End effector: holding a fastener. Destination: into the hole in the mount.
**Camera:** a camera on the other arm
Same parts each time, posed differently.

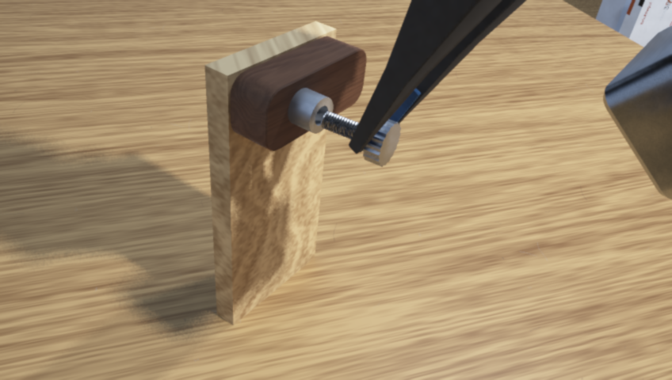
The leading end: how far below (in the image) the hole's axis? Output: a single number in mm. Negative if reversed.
0.8

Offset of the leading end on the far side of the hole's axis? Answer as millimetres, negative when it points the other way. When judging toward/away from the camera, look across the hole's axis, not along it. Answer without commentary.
-1.2

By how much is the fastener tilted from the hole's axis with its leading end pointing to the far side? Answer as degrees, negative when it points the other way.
-4

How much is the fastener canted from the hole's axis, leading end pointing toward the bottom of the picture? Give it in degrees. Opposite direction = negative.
3

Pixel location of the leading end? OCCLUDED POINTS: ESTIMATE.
(325, 119)

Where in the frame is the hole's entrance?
(321, 115)

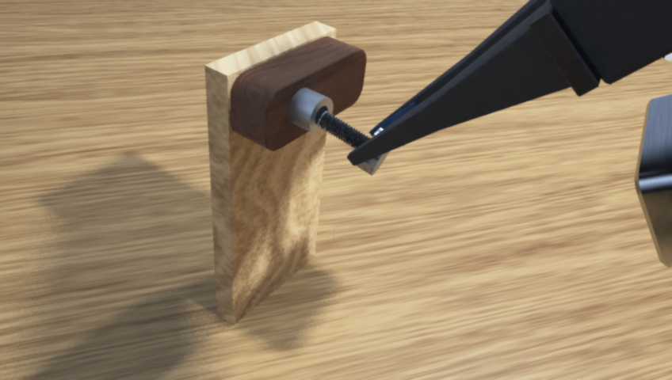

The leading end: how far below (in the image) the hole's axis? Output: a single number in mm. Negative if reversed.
1.0

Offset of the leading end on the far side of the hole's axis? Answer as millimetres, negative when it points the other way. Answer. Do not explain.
-1.9

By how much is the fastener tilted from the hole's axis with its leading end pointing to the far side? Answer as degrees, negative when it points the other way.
-16

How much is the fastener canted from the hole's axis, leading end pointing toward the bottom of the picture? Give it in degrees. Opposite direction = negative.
-7

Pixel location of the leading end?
(322, 118)

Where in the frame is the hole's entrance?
(321, 115)

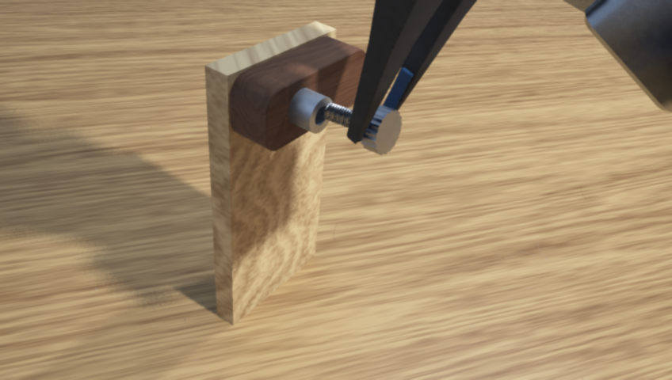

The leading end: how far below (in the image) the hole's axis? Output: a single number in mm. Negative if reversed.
-3.1

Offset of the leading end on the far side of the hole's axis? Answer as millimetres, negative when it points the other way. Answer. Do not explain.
2.1

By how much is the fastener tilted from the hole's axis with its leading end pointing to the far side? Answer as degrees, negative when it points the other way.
5

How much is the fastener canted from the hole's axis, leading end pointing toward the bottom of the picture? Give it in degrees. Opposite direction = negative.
4

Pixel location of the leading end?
(329, 111)

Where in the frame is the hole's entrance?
(321, 115)

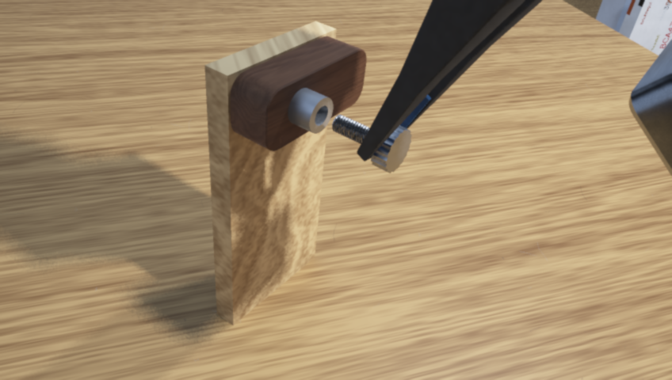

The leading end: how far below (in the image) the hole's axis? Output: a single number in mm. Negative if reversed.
0.0

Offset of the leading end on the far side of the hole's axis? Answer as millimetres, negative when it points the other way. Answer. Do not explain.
0.0

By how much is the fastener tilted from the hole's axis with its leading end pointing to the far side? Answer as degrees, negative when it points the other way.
0

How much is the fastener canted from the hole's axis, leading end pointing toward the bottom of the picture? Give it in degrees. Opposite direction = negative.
0

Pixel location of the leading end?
(336, 122)

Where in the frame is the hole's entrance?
(321, 115)

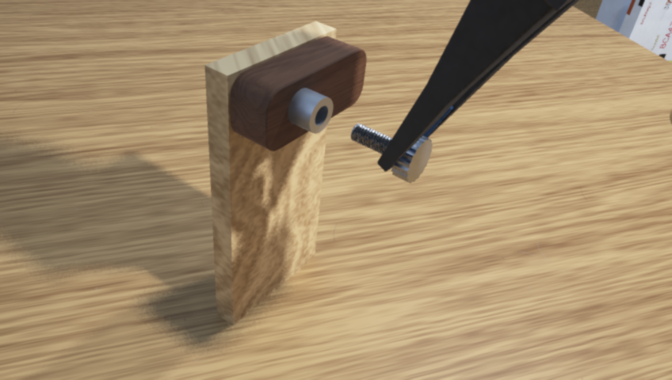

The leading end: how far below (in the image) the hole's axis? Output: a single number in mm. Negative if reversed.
0.1

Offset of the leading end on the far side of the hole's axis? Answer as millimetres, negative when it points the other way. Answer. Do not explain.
-0.1

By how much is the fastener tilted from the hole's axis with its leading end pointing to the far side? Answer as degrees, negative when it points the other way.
0

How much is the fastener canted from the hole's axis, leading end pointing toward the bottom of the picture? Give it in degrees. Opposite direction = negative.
0

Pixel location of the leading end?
(355, 131)

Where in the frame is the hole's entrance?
(321, 115)

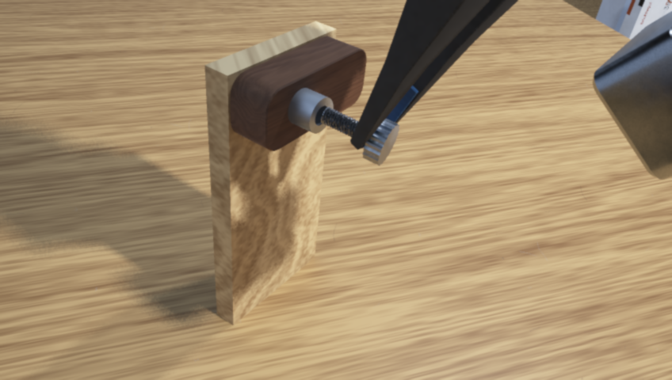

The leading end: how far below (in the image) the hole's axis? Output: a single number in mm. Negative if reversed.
-1.0

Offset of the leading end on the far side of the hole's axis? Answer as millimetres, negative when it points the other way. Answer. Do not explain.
1.0

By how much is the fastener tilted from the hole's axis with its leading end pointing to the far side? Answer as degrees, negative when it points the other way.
-11

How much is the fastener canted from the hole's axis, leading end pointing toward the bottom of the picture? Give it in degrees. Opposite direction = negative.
-1

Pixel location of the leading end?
(325, 114)

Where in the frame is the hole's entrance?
(321, 115)

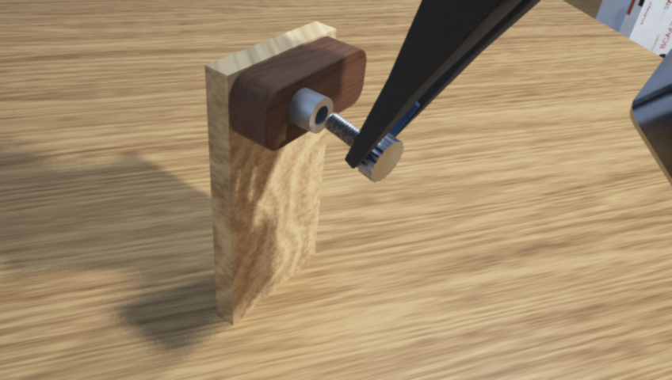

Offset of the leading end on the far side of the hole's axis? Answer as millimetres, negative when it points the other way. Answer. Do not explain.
-10.1

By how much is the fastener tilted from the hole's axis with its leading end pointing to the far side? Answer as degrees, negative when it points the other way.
1

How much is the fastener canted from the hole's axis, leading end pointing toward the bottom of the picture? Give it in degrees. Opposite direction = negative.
-10

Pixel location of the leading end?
(330, 120)

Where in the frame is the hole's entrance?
(321, 115)

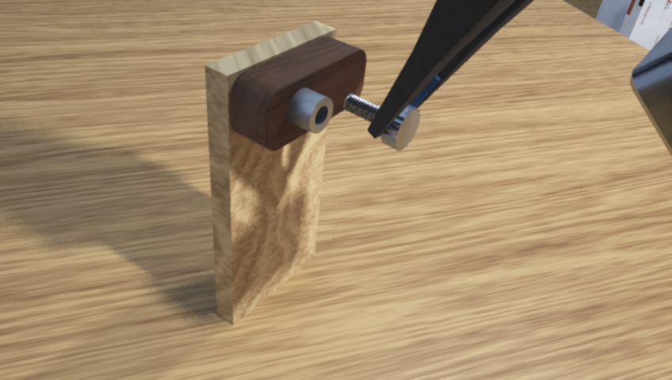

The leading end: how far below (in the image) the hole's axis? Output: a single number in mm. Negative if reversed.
-10.2

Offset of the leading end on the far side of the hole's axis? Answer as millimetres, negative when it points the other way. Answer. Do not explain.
9.1

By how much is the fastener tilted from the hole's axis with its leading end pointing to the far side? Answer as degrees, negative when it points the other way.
0

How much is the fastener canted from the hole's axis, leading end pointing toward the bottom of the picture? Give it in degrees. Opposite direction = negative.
-2

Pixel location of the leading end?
(348, 101)

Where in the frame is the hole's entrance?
(321, 115)
